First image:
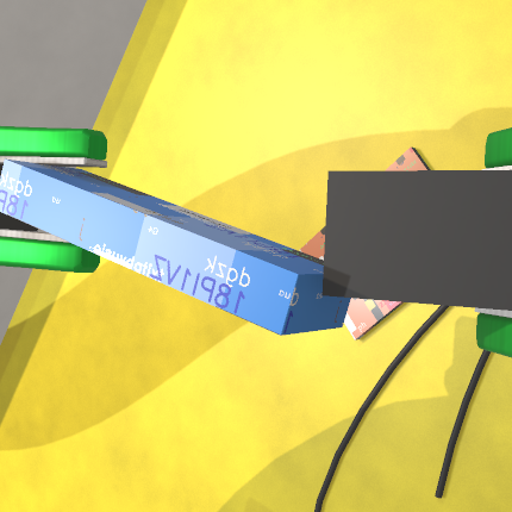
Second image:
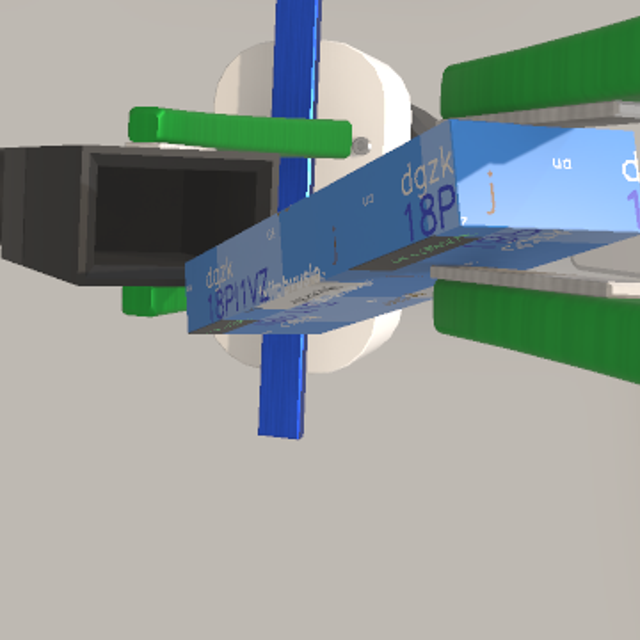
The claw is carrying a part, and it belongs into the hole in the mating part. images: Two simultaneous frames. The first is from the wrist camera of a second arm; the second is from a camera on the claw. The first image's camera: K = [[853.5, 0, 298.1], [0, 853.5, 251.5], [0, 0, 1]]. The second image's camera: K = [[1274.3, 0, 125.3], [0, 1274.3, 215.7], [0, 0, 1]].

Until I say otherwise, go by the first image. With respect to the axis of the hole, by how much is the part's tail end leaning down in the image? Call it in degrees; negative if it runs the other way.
-15
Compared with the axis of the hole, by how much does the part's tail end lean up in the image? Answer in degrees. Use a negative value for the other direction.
15
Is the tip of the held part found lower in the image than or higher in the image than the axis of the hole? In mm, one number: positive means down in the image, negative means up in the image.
13.8
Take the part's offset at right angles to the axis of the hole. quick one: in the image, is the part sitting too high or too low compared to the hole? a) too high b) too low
b
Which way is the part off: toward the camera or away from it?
Toward the camera, 12.1 mm.
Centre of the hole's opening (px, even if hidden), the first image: (367, 236)
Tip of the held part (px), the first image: (322, 302)
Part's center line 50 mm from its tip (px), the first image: (137, 227)
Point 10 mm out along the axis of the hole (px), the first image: (325, 235)
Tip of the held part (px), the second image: (252, 299)
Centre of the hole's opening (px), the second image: (180, 218)
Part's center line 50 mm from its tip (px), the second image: (399, 238)
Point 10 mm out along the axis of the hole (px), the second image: (201, 220)
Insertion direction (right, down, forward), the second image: [-0.30, -0.04, 0.95]
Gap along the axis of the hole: 2.9 mm
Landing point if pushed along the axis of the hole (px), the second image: (245, 297)
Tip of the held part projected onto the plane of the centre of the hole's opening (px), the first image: (335, 304)
